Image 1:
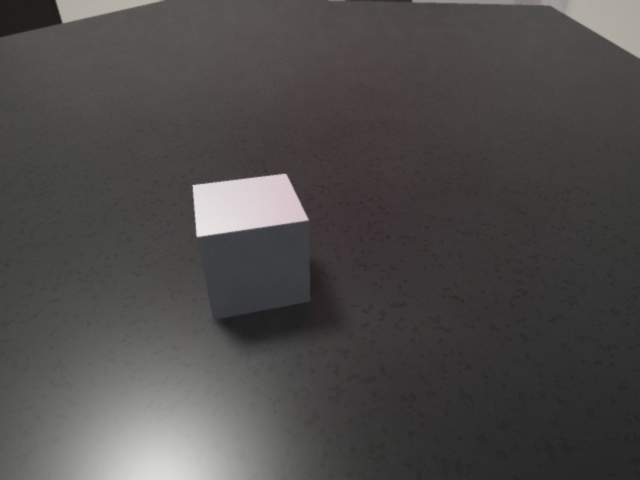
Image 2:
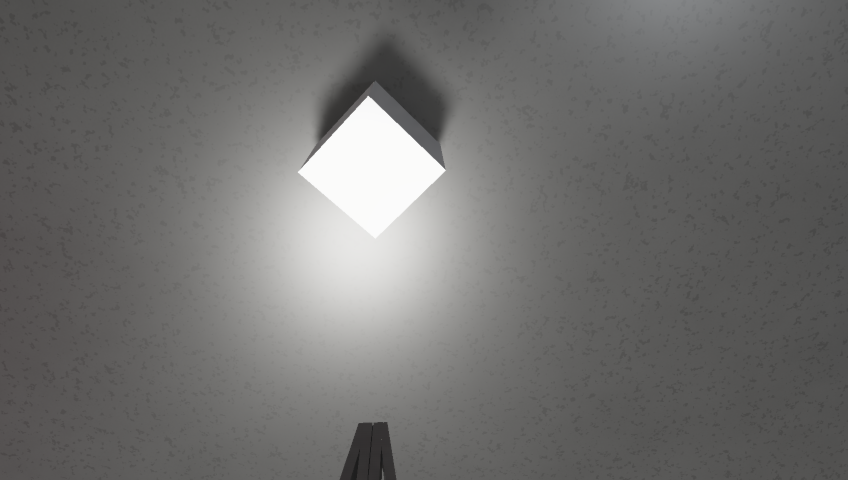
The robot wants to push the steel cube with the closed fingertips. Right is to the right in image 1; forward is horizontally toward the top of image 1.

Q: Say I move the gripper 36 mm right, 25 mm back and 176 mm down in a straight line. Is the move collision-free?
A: No
